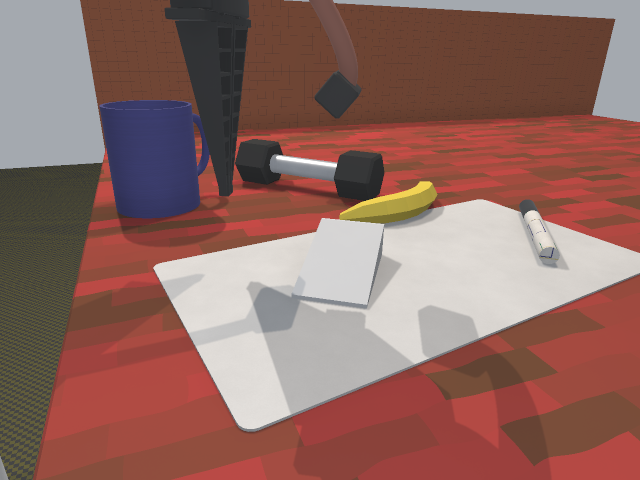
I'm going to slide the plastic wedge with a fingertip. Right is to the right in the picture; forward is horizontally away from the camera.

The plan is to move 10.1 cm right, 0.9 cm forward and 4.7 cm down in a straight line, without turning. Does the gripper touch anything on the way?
Yes.
